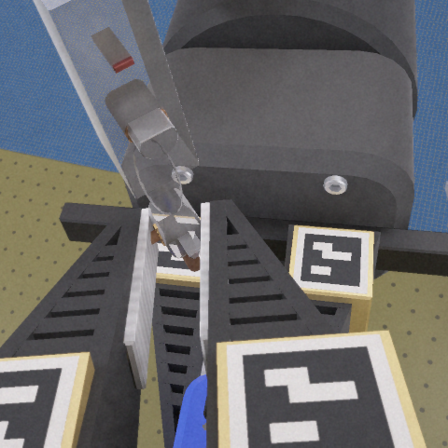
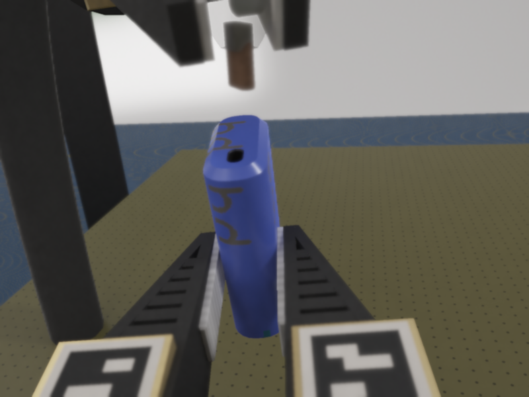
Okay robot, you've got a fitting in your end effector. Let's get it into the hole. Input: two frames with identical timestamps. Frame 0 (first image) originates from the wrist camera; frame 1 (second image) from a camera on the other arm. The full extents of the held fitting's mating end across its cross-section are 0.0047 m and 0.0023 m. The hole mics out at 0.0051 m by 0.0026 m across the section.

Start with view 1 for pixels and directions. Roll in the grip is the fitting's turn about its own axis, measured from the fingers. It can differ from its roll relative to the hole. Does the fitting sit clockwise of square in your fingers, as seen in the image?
No

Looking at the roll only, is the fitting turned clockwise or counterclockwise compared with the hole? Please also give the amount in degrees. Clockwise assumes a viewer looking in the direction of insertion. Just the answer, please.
Counterclockwise, 38 degrees

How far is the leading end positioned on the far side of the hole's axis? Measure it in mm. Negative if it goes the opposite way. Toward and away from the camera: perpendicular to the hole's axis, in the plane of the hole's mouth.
16.9

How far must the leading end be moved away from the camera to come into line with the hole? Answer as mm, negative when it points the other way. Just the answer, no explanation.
-16.9

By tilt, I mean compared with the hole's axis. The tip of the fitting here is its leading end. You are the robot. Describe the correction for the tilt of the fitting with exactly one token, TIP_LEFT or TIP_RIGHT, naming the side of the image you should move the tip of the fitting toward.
TIP_LEFT

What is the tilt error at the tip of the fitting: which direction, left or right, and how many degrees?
Right, 5°

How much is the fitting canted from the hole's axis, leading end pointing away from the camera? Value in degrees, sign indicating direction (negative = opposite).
2

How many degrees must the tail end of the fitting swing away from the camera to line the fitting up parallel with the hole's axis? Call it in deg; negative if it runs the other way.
2

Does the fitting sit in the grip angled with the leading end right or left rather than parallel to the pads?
Right
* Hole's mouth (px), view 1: [214, 405]
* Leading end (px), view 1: [192, 260]
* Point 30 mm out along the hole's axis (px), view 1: [192, 317]
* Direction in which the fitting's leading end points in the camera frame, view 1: [0.22, 0.61, 0.76]
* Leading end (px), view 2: [241, 86]
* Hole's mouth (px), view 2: [235, 155]
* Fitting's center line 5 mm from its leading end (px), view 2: [239, 48]
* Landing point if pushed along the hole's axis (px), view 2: [257, 200]
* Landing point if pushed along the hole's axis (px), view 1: [204, 316]
